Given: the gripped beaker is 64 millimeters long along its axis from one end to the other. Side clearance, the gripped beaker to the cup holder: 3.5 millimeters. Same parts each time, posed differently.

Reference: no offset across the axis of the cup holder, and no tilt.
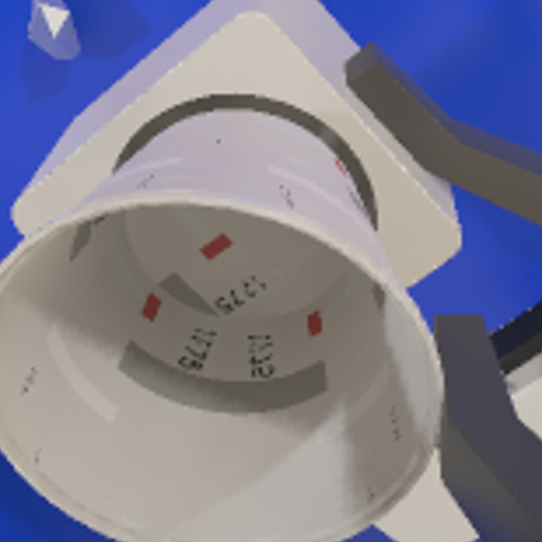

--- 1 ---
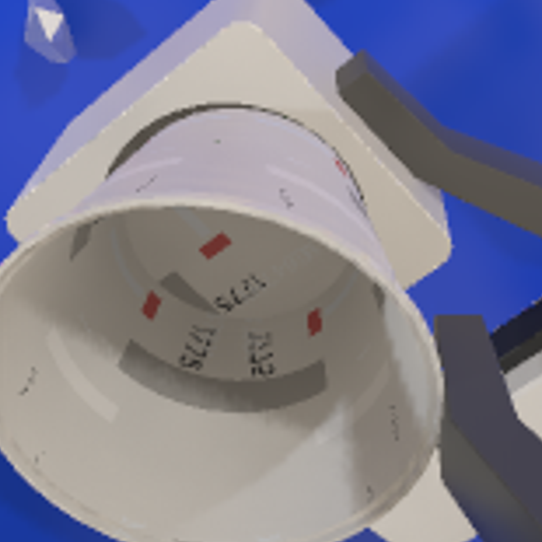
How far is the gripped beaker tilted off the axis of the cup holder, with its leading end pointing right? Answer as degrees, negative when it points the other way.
0
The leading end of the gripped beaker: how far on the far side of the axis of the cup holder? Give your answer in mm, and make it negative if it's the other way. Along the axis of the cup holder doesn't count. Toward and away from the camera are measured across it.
-3.0
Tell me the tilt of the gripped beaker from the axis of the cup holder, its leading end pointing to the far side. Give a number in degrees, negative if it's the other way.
0
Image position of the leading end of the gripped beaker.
(239, 220)
